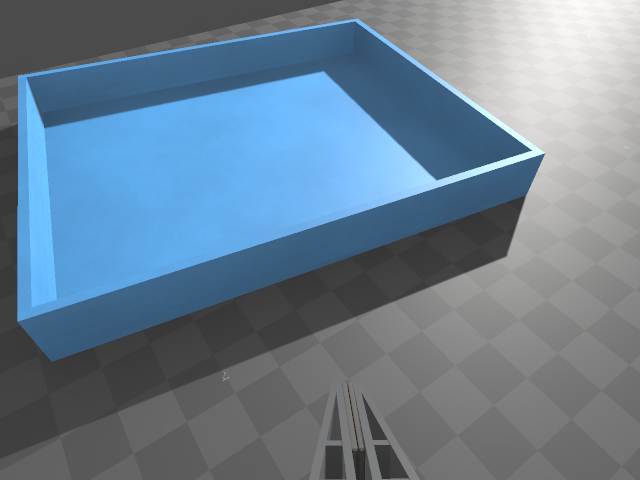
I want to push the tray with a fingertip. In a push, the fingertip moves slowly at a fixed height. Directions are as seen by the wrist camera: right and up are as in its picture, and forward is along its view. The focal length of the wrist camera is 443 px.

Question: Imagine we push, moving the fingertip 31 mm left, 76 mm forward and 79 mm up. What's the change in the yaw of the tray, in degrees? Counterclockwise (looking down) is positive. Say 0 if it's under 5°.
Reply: 0

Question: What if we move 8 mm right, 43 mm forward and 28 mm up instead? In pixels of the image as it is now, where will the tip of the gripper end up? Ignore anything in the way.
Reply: [360, 291]

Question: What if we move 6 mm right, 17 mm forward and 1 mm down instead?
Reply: [362, 386]
